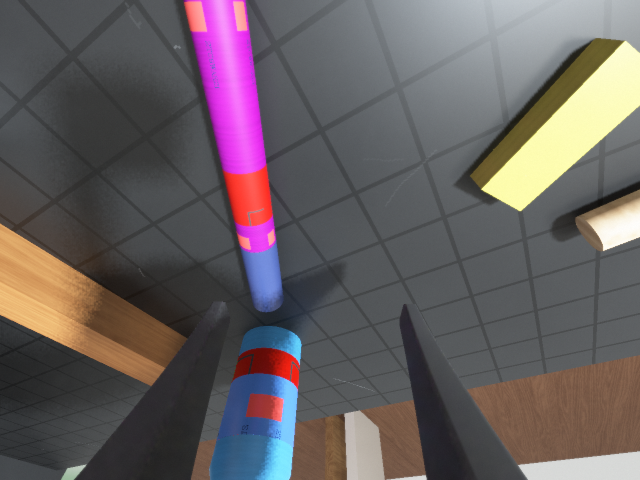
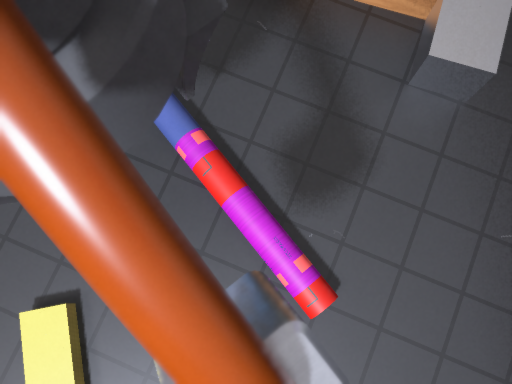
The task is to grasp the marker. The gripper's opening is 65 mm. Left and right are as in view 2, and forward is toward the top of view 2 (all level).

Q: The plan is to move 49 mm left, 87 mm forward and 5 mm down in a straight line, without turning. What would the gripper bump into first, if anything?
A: The bottle
